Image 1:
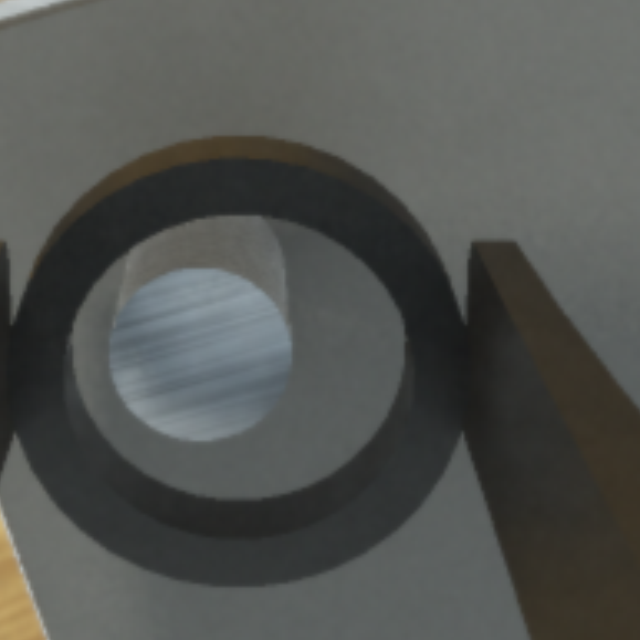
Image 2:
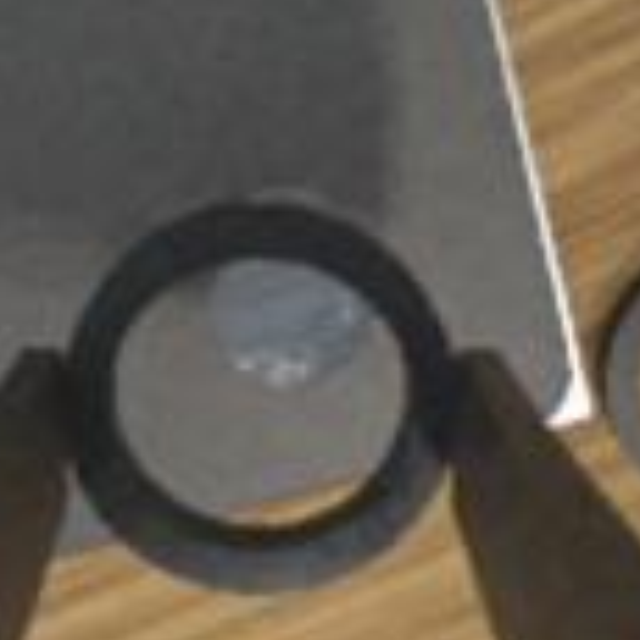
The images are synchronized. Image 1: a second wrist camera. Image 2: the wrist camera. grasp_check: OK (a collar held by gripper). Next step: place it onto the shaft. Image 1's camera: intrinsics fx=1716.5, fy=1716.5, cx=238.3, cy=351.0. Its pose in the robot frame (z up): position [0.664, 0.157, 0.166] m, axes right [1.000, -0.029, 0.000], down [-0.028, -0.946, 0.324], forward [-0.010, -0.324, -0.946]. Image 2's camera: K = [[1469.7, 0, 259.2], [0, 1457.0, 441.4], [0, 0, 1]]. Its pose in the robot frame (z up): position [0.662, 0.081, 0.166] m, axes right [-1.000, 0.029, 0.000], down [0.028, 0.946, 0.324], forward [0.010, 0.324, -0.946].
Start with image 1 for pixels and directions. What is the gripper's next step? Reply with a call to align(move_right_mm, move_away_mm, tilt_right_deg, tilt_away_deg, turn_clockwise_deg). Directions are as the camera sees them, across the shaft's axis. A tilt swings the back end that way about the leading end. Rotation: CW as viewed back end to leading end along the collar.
align(-2.9, 4.4, 0, -2, 0)
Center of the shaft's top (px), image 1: (200,355)
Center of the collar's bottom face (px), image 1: (238,349)
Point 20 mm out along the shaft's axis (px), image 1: (194,450)
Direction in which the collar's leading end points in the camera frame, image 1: [0.00, -0.36, 0.93]
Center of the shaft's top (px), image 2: (293,308)
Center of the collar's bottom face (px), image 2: (259,389)
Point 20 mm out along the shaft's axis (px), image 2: (299,369)
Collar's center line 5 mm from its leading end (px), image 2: (259,405)
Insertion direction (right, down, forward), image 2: [0.00, -0.32, 0.95]
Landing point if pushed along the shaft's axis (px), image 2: (259,354)
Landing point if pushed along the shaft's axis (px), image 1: (238,303)

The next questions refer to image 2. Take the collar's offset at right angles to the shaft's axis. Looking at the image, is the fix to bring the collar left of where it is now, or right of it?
The fix is to bring it right.

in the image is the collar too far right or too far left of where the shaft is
too far left

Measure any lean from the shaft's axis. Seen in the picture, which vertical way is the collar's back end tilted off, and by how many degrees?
Up, 2°

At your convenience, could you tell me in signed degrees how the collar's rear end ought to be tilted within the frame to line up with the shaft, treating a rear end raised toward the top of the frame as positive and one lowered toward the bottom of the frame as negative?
-2°
